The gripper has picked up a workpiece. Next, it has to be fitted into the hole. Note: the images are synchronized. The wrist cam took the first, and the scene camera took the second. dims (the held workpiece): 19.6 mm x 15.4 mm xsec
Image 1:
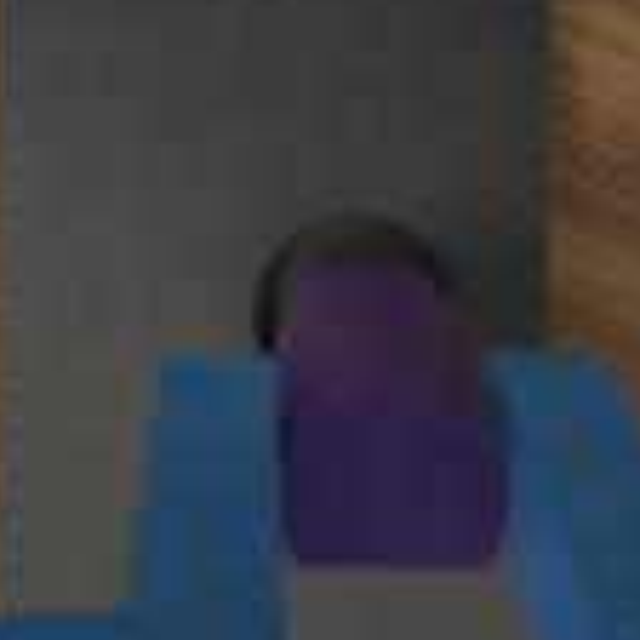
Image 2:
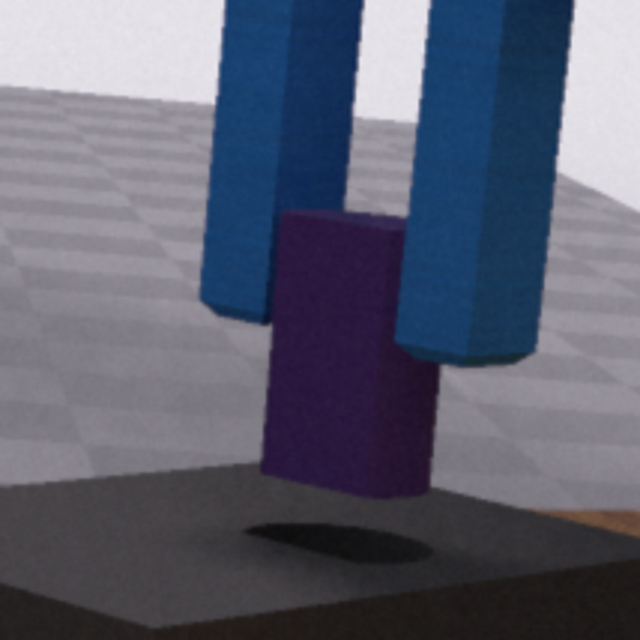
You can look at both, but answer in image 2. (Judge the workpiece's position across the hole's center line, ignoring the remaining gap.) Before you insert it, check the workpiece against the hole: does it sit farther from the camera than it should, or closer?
Closer

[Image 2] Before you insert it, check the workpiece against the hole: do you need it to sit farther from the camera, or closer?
Farther
